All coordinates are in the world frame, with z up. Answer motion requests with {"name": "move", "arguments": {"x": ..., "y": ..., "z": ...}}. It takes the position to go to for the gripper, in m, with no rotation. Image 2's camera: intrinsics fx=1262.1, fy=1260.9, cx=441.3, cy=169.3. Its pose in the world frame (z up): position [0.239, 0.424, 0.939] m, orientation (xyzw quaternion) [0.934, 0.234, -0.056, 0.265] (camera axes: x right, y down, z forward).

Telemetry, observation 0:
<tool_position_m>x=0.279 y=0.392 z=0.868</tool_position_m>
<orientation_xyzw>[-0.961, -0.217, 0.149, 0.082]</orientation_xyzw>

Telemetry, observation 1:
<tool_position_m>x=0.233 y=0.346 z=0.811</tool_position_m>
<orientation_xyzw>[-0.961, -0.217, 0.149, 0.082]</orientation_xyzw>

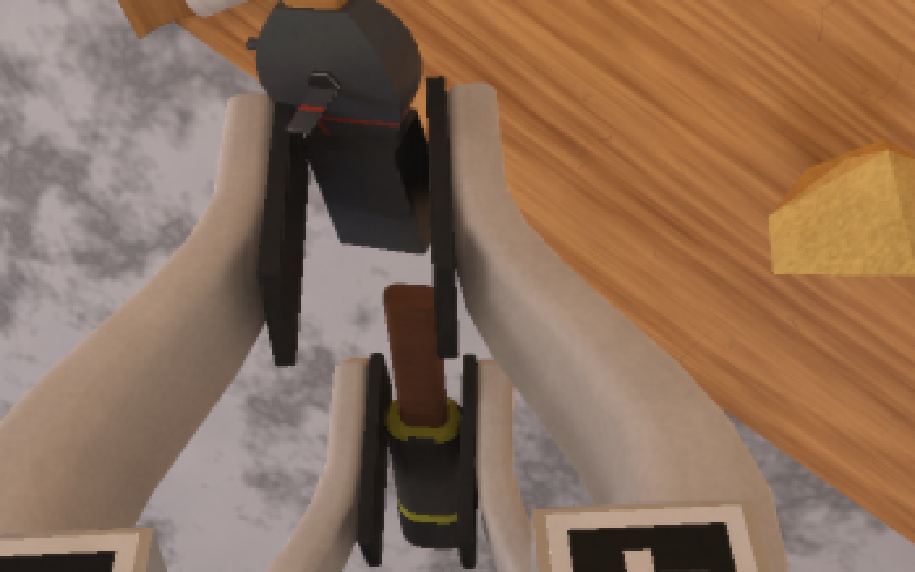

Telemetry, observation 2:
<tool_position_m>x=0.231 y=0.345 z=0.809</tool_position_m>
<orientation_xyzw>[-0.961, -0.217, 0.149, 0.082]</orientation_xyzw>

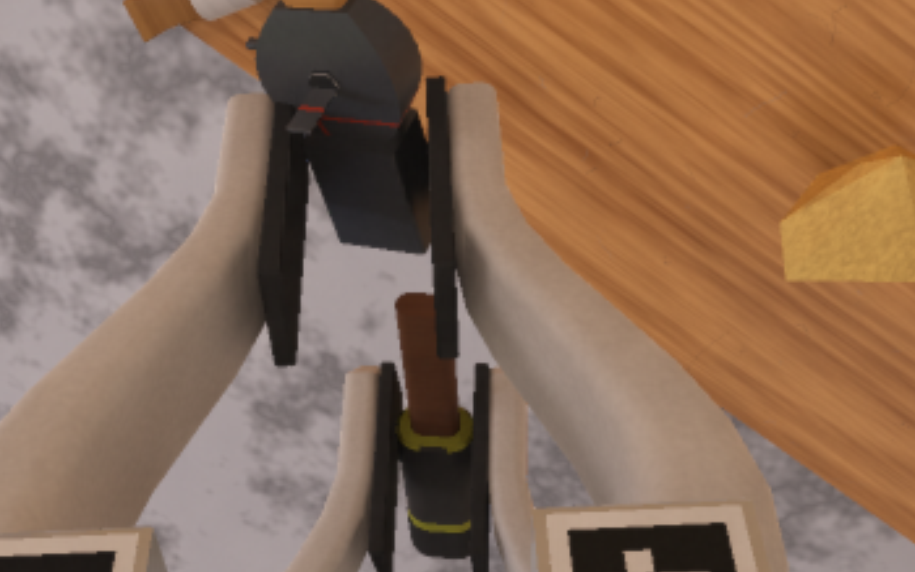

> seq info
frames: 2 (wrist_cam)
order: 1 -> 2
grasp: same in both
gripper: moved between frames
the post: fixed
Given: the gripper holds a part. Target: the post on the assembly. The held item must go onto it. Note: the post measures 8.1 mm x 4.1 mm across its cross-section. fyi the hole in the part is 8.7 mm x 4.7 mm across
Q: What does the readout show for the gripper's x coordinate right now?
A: 0.231 m
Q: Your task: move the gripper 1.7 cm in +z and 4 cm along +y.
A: {"name": "move", "arguments": {"x": 0.231, "y": 0.385, "z": 0.826}}
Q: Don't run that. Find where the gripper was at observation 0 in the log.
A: x=0.279 y=0.392 z=0.868
